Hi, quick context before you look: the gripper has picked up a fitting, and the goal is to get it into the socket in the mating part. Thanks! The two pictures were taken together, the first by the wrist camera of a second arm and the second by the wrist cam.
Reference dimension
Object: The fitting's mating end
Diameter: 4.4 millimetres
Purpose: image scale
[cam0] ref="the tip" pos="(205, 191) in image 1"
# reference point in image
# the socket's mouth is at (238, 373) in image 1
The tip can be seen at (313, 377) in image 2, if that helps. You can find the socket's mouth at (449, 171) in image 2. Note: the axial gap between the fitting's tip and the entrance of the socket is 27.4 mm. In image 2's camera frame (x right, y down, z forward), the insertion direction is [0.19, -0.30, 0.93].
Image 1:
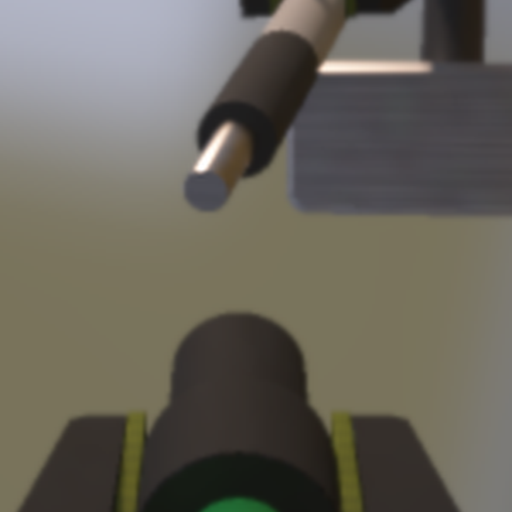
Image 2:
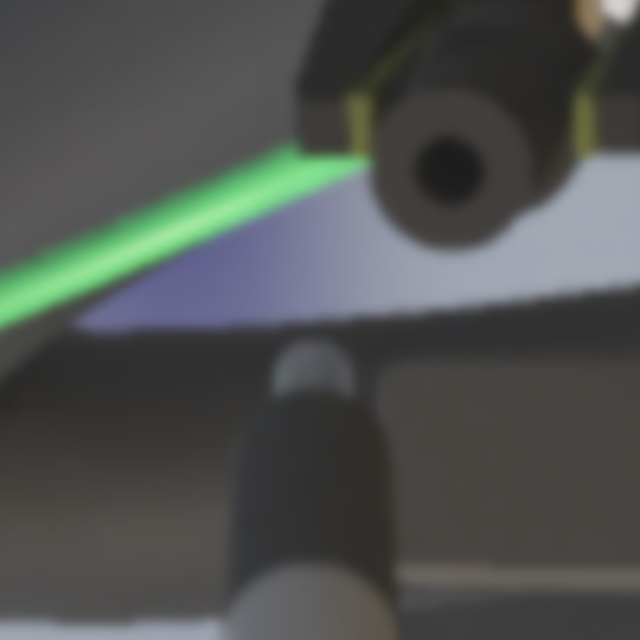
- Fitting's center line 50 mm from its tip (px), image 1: (301, 34)
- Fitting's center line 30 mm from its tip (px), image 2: (311, 578)
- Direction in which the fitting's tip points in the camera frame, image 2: [-0.02, -0.34, 0.94]
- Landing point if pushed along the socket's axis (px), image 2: (405, 258)
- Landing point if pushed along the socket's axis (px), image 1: (199, 308)
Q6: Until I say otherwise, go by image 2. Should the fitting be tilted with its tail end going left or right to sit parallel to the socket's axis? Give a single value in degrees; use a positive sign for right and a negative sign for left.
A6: -12
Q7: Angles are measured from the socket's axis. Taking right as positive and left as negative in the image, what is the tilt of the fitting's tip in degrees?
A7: -12°
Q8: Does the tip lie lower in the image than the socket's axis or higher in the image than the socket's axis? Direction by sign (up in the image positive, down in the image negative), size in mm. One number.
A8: -6
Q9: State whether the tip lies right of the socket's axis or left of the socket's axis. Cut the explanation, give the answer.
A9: Left
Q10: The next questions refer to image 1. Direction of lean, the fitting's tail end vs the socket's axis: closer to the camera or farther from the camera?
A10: Closer
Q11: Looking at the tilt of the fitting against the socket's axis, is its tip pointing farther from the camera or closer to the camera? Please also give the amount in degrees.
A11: Farther, 3°
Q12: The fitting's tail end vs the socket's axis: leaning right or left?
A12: Right
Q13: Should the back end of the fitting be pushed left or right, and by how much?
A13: Left, 12°
